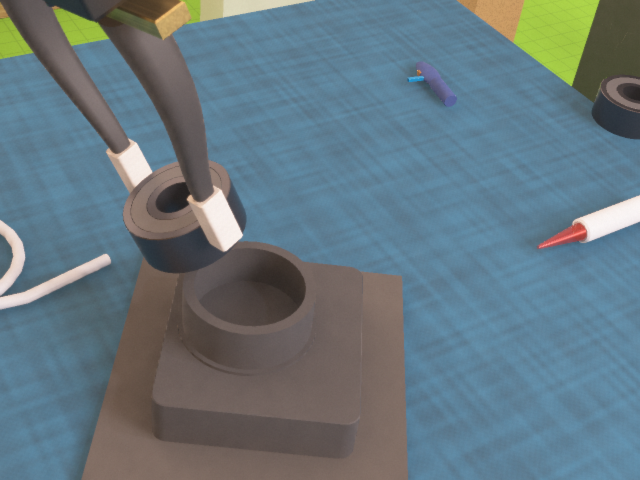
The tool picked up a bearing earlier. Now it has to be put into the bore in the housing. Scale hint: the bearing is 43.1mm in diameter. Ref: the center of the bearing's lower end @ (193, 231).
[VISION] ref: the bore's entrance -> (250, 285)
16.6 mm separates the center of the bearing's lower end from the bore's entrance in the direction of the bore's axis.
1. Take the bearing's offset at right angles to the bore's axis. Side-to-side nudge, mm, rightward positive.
23 mm
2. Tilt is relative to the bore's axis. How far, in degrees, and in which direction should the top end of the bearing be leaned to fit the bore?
22° to the right
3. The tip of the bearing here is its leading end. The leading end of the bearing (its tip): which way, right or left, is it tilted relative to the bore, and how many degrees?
Right, 22°
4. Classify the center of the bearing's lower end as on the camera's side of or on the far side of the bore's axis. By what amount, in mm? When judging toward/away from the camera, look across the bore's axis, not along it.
12 mm to the far side
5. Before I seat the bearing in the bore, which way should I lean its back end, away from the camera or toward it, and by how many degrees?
Away from the camera, by 4 degrees.
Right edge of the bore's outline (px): (305, 287)
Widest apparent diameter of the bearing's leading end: 111 px
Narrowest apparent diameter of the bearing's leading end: 71 px
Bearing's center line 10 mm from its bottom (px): (184, 213)
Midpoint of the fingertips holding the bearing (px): (183, 213)
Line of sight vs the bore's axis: 46°
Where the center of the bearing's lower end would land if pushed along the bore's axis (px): (193, 262)
